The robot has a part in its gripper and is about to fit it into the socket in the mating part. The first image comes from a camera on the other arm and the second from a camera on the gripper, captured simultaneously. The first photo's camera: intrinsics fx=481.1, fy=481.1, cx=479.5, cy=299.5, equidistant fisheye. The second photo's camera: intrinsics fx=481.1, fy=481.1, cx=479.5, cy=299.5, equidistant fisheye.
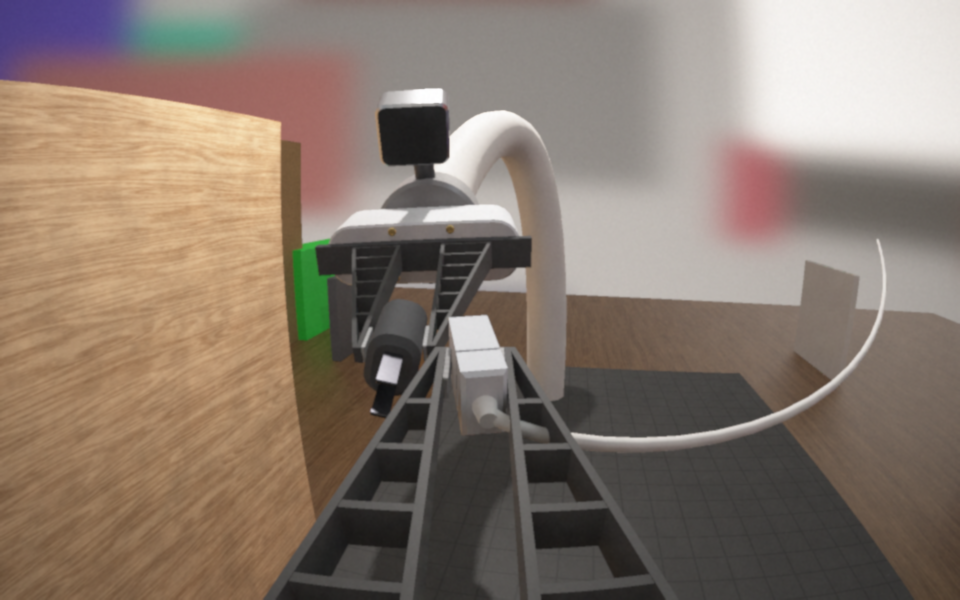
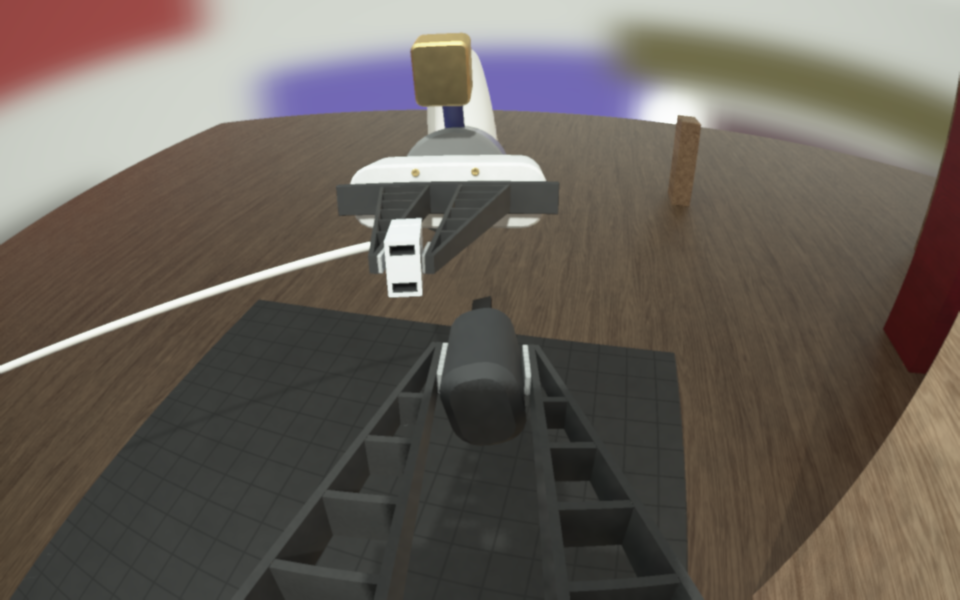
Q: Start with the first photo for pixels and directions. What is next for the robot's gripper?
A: Swing the part's tail end 7 degrees left, pivoting on its leading end. Turn it 15 degrees clockwise, as seen from its tail end. Shift the part 27 mm right and 17 mm to the near side. Then push it straight in.
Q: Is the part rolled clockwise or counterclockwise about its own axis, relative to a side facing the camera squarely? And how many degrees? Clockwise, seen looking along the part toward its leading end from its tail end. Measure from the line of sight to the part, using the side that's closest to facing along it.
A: Clockwise, 3 degrees
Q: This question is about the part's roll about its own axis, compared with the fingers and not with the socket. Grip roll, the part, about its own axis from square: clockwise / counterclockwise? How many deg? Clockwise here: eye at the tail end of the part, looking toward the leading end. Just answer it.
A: Counterclockwise, 16 degrees
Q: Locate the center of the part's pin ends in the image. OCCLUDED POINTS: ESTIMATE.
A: [382, 400]
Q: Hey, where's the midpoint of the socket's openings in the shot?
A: [468, 345]
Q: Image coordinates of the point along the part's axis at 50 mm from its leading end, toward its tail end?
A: [401, 329]
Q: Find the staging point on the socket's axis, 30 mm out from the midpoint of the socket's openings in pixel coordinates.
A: [457, 305]
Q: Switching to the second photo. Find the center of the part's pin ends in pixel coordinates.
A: [487, 316]
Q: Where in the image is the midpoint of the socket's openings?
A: [403, 269]
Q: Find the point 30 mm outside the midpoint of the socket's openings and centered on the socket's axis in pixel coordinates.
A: [397, 306]
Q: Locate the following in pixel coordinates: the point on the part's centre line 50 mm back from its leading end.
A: [483, 403]
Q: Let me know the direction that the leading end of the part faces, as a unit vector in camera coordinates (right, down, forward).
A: [0.03, -0.39, 0.92]
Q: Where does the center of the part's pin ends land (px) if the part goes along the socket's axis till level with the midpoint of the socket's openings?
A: [487, 315]
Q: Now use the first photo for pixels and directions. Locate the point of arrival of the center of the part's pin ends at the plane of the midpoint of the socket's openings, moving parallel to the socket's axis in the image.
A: [382, 401]
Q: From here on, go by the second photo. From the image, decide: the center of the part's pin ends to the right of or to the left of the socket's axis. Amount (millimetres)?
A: Right, 26 mm
